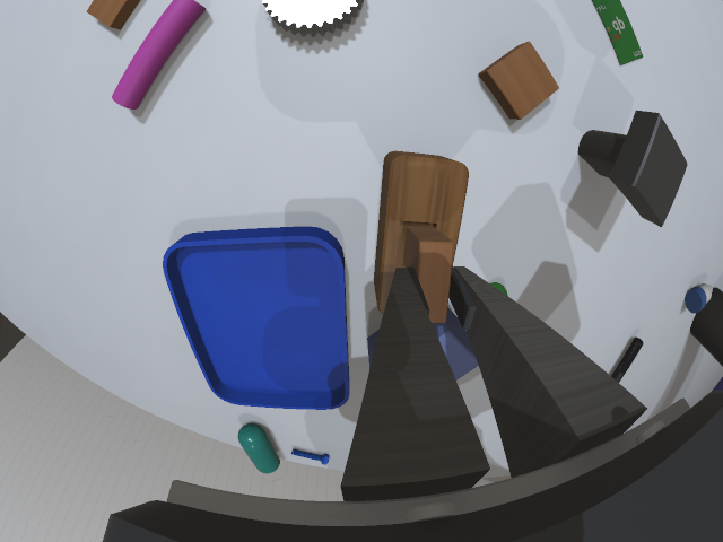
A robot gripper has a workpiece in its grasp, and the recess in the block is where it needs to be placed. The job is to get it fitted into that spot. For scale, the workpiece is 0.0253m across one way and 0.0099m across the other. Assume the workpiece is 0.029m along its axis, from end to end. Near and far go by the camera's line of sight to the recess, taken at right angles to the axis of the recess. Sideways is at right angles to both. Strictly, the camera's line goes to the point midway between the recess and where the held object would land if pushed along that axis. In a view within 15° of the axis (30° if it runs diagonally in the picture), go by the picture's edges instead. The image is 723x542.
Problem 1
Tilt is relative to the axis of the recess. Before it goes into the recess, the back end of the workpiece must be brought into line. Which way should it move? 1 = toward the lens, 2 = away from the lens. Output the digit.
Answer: 2
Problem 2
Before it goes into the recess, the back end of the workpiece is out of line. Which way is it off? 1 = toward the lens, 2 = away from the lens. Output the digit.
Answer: 1
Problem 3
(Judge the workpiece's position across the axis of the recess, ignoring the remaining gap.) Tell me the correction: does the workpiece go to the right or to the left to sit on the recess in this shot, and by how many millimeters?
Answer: To the left, 1.5 millimeters
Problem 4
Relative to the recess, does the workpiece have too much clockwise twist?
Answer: No.
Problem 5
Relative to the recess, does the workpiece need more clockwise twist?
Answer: Yes.
